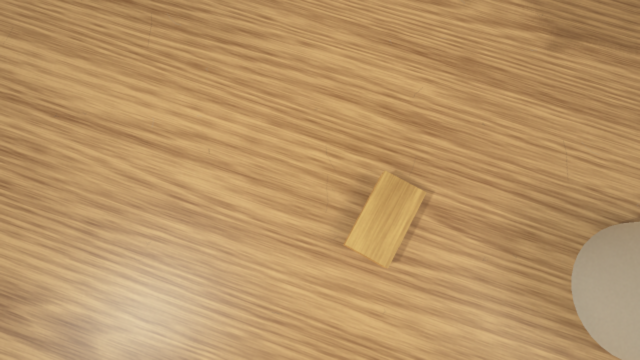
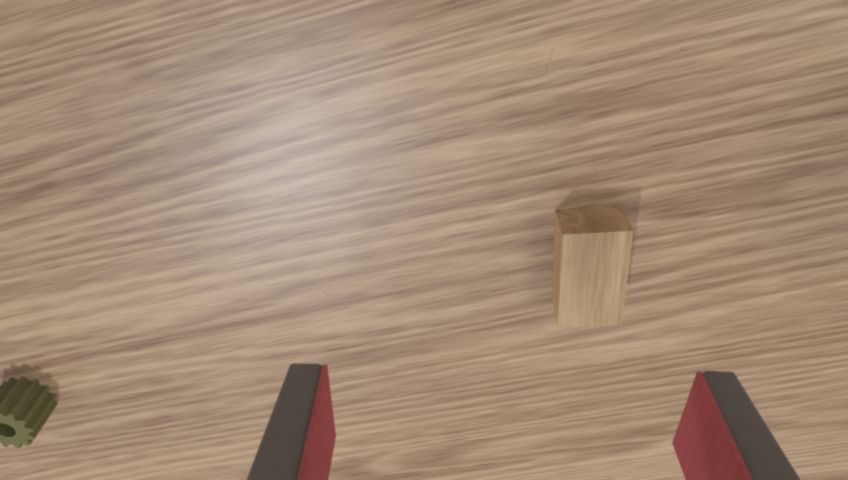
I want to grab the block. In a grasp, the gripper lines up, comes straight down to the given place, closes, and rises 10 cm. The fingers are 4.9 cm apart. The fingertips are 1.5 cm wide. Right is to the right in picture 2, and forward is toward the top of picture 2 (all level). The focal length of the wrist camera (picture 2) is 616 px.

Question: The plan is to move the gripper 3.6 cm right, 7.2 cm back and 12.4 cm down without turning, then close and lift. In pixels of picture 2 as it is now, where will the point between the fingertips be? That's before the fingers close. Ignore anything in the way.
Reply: (561, 277)

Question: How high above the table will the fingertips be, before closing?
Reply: 1.4 cm

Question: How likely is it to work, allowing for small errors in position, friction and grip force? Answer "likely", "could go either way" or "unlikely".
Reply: could go either way

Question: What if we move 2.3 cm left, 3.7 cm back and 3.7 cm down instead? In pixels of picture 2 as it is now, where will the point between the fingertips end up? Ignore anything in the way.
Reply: (379, 383)

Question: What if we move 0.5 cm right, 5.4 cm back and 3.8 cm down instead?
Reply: (498, 434)

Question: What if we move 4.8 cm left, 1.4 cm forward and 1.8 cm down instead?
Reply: (193, 245)

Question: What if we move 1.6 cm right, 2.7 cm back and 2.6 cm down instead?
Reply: (565, 398)

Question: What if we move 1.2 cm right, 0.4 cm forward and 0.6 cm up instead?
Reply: (604, 421)

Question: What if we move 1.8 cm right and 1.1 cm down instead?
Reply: (620, 353)

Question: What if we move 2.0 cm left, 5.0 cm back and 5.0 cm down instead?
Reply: (394, 383)
